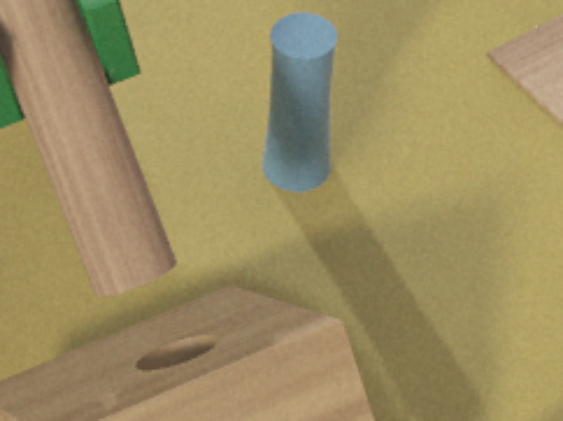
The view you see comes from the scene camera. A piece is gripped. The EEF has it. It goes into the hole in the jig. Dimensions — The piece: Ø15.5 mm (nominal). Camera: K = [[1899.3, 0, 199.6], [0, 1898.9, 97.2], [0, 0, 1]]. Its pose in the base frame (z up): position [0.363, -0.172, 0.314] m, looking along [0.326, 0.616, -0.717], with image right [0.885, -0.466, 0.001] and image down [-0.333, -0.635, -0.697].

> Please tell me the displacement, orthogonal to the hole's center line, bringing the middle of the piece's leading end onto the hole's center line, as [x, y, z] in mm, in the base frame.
[3.4, 1.5, -1.3]
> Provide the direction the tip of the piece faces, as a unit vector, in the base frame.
[0.05, -0.66, -0.75]
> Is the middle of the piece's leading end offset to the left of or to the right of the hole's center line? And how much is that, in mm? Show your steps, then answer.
Tip at x=135, y=277, hole at x=177, y=352
Gap along the axis ≈ 16.0 mm
Pushed straight in, it lands at x=163, y=361
Its miss has a component of 15.7 px to the left
Scale that way ≈ 5.66 px/mm
Offset = 15.7 / 5.66 = 2.8 mm
So: Left, 2.8 mm
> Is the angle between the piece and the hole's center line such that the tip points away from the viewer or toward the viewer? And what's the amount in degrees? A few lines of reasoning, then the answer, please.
If it were straight, the piece would be seen about 78° from end-on
It's seen about 77° from end-on
Its tail end leans 78 - 77 = 1° toward the viewer, so its tip points away from the viewer
So: Away, 1°
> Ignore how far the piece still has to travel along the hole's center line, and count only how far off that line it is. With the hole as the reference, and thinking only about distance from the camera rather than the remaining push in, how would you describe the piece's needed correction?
Further from the camera
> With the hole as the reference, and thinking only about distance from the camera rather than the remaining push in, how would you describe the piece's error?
Closer to the camera than the target
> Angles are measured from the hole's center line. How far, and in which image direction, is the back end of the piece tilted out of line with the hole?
3° to the left
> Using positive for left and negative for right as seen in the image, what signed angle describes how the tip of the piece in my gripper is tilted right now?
-3°
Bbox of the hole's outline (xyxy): [135, 335, 219, 370]
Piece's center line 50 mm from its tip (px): x=31, y=11
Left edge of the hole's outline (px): x=135, y=366
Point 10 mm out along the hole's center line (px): x=159, y=300
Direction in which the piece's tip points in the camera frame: [0.35, 0.93, 0.15]
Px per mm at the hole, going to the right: 5.6
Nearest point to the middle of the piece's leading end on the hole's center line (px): x=149, y=268
